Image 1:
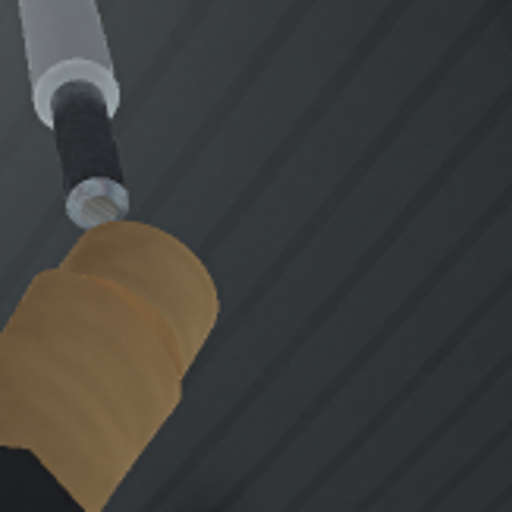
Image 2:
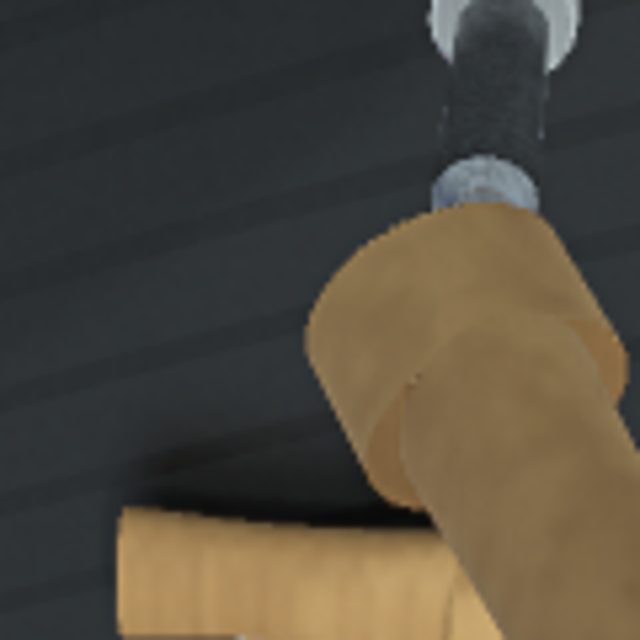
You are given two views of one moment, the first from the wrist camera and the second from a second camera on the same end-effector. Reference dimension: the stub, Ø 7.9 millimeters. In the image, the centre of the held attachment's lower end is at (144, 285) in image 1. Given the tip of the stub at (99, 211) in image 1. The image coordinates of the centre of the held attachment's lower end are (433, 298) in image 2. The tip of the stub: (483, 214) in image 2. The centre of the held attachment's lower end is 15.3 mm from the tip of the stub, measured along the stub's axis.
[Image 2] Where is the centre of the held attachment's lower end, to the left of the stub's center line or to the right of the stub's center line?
Left

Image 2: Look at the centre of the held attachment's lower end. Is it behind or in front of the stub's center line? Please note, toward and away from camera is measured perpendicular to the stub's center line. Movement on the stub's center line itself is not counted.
In front

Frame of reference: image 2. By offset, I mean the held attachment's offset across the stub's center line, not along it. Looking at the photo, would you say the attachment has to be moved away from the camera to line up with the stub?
Yes

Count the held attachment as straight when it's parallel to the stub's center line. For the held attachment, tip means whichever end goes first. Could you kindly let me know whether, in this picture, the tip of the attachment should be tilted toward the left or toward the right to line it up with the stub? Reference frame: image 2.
The tip should be tilted toward the right.

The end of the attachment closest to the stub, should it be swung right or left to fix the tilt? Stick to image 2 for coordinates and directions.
It should be swung right.

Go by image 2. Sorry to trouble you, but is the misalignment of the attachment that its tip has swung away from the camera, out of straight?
No
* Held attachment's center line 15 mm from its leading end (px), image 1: (89, 366)
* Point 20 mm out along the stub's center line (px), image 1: (116, 306)
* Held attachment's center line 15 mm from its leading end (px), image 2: (525, 466)
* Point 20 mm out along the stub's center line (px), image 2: (467, 375)
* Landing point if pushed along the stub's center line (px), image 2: (448, 180)
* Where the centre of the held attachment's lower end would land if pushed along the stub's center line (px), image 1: (129, 214)

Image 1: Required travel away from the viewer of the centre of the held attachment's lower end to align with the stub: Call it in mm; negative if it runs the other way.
-1
